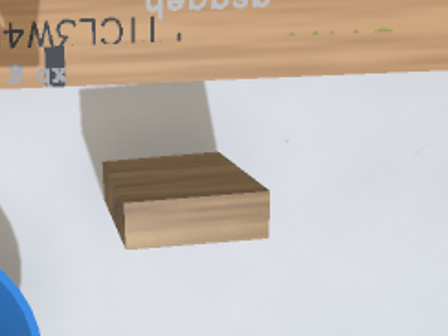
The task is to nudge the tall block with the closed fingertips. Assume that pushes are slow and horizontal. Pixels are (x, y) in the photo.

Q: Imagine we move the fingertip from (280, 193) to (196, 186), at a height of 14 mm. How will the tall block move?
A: It slides along with almost no turn.
